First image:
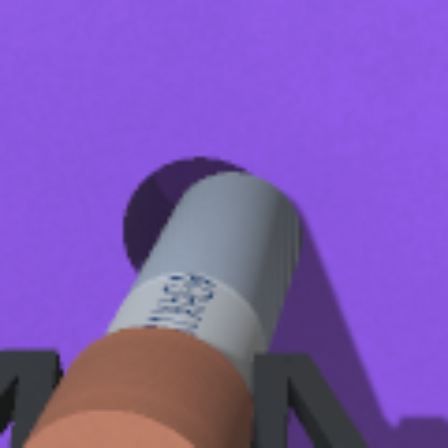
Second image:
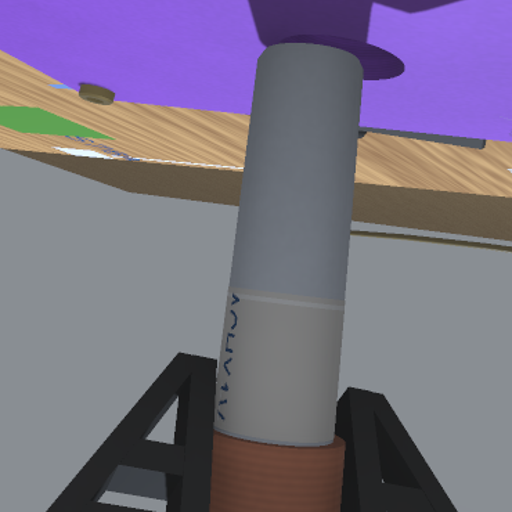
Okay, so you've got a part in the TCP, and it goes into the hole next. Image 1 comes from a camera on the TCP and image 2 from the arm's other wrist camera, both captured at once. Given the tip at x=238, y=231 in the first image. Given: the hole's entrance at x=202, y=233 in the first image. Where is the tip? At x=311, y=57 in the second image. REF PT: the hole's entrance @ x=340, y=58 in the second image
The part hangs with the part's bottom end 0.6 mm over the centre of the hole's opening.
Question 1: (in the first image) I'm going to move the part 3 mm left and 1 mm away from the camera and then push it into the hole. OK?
No. Tilt the part's tail end 5 degrees right, pivoting on its tip. Then make that move, and slide it straight in.
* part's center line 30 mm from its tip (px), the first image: x=172, y=381
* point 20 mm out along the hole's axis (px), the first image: x=182, y=328
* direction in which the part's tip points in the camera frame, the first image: [0.12, -0.31, 0.94]
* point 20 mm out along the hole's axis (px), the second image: x=304, y=250
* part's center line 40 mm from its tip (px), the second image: x=266, y=482
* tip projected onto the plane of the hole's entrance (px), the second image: x=312, y=51
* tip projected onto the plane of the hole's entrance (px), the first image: x=238, y=228
